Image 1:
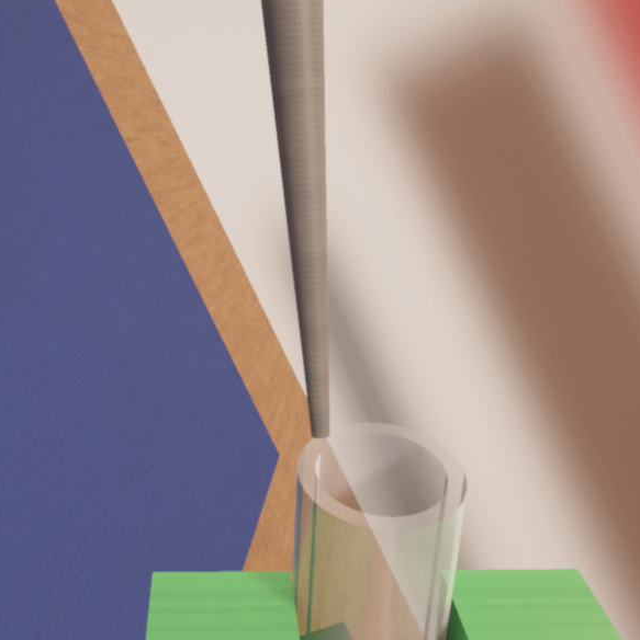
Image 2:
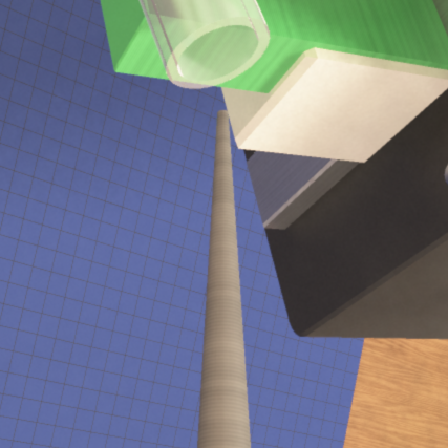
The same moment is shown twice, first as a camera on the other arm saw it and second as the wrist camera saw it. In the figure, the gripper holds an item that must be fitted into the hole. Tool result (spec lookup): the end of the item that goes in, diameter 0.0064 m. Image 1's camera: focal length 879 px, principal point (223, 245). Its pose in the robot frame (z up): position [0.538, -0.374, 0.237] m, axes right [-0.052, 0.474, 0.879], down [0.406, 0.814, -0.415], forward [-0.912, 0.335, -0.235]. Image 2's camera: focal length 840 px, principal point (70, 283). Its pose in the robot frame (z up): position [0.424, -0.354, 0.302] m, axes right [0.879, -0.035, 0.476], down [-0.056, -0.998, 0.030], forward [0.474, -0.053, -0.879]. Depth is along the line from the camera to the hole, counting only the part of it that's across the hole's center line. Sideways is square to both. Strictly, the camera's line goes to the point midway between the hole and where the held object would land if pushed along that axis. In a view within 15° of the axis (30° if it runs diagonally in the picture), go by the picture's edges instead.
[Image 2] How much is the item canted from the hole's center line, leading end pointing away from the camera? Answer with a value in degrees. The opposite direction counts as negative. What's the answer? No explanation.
+10
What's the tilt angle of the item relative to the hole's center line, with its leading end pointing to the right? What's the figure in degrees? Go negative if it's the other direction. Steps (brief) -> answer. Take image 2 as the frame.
Leading end at (222, 113)
30 mm back along its center line: (223, 352)
If it were straight, that would be at (316, 348)
The difference has a component of 85.1 px to the left
At about 9.86 px/mm, that's 85.1 / 9.86 = 8.6 mm
Its rear end leans asin(8.6 / 30) = 17° that way, so its leading end points to the right
Answer: +17
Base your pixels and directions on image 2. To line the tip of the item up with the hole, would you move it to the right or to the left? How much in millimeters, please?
2.0 mm right
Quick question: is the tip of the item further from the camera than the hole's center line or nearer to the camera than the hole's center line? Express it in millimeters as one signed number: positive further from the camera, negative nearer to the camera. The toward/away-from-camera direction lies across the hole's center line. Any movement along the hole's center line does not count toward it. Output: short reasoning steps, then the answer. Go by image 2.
Image 2: leading end at (222, 113), hole at (217, 54)
Image 1: leading end at (320, 435), hole at (381, 472)
Let g be the gap along the axis, d the offset away from image 2's camera, and s the offset to the right in image 2
s ≈ -2.0 mm
In image 2 it looks 6.4 mm out along the axis: 0.84 g + 0.54 d + 0.01 s = 6.4
In image 1 it looks 1.9 mm out along the axis: 0.79 g - 0.51 d - 0.35 s = 1.9
Solving: g = 4.6 mm, d = 4.8 mm
Answer: +4.8
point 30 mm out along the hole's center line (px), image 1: (418, 64)
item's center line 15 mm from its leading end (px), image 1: (306, 220)
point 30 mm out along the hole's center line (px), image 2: (314, 290)
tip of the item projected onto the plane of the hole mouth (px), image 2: (210, 82)
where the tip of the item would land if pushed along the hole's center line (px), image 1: (317, 488)
